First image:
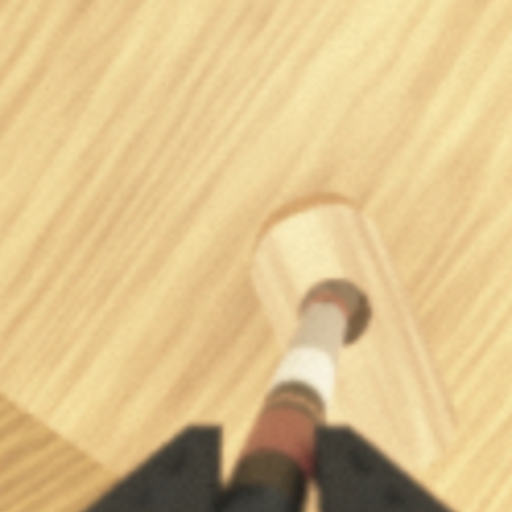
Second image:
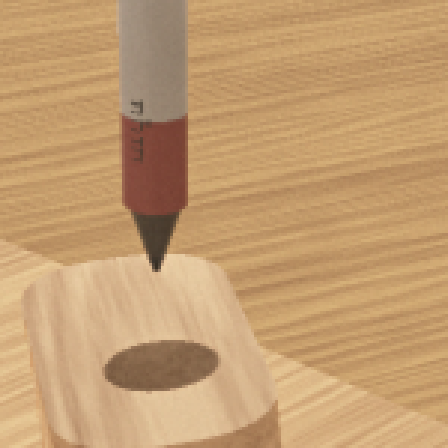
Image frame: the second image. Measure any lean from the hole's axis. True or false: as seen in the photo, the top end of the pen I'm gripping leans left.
False
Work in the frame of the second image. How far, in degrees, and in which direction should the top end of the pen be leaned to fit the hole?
5° to the left
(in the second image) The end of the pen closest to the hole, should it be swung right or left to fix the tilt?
It should be swung right.
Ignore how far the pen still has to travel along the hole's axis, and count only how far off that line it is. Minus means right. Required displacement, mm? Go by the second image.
0.8 mm
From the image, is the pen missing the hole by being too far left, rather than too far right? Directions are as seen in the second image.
No
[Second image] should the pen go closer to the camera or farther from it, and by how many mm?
farther from the camera, 4.3 mm
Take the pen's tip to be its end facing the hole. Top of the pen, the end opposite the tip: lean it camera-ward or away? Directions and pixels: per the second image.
Away
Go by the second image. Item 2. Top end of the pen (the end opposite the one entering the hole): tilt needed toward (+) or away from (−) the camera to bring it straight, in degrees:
-2°
